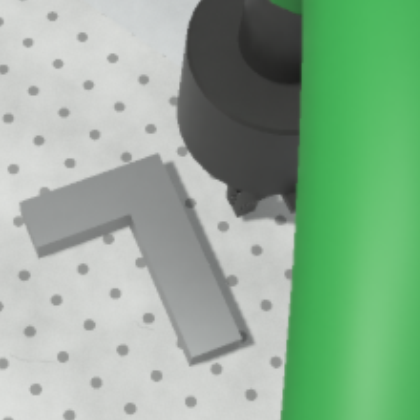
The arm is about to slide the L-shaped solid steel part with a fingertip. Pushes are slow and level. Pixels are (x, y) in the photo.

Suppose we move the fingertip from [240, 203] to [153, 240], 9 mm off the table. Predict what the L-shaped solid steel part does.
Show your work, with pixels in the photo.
In the photo, it goes mostly left.
The center of mass is at [142, 243].
The push's line passes through the center of mass.
Pushing left, through the center of mass, slides it with almost no turn.
Answer: It slides along with almost no turn.
